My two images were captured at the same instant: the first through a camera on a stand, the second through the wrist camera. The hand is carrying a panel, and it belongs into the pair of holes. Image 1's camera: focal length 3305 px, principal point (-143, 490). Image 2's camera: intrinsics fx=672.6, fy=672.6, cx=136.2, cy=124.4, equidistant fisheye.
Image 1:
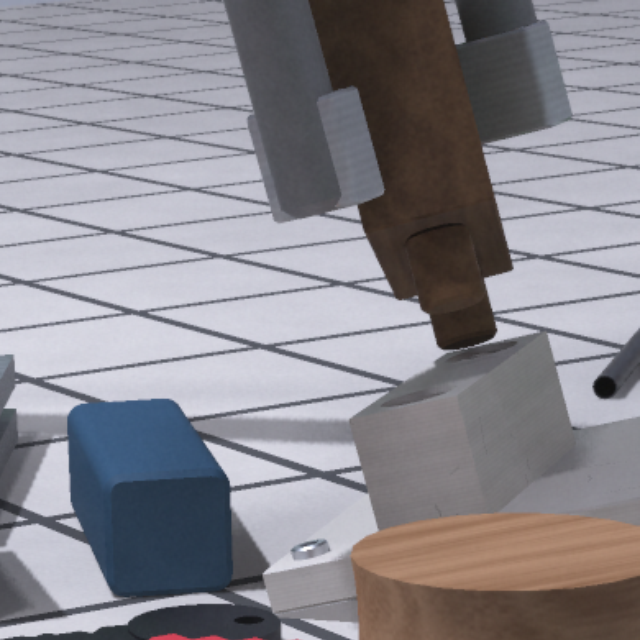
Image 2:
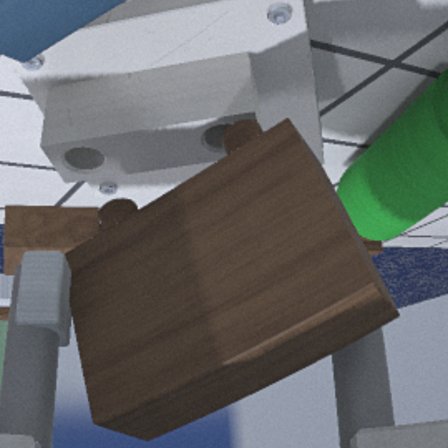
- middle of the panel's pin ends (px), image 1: (461, 325)
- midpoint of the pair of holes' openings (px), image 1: (451, 373)
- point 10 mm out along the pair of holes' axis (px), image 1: (432, 304)
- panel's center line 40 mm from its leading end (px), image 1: (392, 57)
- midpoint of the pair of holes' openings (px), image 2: (152, 150)
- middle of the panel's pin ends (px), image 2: (177, 172)
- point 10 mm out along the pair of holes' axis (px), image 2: (152, 188)
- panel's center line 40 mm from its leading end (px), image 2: (233, 331)
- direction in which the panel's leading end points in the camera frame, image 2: [-0.21, -0.67, 0.71]
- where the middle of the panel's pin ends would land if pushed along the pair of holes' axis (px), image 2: (177, 151)
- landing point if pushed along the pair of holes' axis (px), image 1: (471, 363)

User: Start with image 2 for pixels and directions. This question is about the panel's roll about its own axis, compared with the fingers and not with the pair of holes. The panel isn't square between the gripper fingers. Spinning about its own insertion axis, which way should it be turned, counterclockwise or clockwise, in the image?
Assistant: clockwise

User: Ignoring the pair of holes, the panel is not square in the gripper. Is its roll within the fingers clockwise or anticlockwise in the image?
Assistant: Anticlockwise

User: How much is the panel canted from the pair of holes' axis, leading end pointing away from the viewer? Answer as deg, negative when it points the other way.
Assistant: 8

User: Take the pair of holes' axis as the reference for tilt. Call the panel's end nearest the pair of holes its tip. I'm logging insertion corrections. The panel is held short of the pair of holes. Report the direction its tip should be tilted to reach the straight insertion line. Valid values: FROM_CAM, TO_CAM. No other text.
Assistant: TO_CAM

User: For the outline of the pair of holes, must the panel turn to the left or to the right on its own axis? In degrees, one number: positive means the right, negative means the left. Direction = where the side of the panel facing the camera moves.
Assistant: 17

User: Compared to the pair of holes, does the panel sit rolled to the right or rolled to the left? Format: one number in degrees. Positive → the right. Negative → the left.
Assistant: -17

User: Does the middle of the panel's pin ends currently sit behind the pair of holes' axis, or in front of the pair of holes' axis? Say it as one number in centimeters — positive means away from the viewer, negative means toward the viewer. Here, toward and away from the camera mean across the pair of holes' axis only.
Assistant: 0.0

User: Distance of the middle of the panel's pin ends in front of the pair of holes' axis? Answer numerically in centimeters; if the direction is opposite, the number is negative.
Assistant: 0.0

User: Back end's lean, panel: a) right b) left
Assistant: a

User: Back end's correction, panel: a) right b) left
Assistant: b

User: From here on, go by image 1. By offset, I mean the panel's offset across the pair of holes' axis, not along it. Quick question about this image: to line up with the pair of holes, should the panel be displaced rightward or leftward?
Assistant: It should be displaced leftward.

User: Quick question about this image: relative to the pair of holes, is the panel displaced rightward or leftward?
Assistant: It's displaced rightward.

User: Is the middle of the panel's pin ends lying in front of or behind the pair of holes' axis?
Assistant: behind

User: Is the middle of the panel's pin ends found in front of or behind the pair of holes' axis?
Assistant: behind
